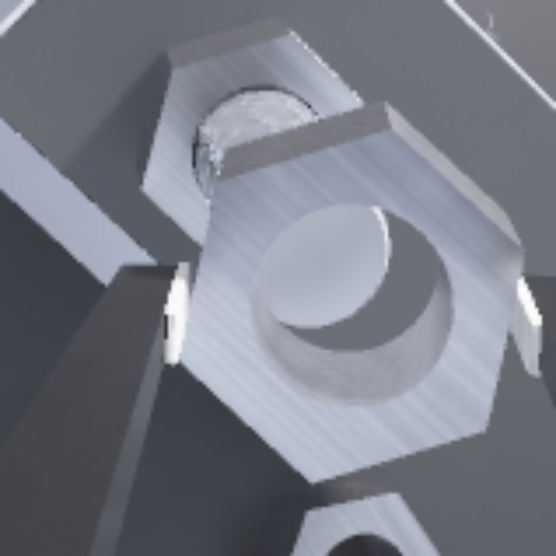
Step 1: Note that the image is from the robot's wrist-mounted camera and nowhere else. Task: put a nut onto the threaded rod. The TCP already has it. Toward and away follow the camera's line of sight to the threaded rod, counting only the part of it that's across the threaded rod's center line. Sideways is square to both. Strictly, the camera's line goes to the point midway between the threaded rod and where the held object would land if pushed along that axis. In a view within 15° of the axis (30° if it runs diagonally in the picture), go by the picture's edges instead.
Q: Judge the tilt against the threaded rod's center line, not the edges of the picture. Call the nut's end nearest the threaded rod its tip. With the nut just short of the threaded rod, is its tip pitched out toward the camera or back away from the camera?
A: Back away from the camera
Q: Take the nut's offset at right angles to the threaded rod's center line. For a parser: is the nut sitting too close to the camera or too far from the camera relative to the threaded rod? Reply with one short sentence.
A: It is too close to the camera.
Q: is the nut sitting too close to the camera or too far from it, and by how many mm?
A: too close to the camera, 2 mm
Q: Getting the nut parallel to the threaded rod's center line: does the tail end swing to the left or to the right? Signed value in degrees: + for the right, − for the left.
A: 7
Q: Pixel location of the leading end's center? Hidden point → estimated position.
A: (347, 260)
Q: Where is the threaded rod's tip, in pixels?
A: (311, 252)
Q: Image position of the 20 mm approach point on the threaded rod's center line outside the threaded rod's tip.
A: (341, 310)
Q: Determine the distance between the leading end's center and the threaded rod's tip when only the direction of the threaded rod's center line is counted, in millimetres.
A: 12 mm
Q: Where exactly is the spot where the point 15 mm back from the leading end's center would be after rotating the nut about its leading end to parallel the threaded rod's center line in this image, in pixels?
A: (374, 305)
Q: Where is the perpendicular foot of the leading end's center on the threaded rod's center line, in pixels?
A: (329, 286)
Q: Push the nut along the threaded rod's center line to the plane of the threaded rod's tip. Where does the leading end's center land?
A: (328, 227)
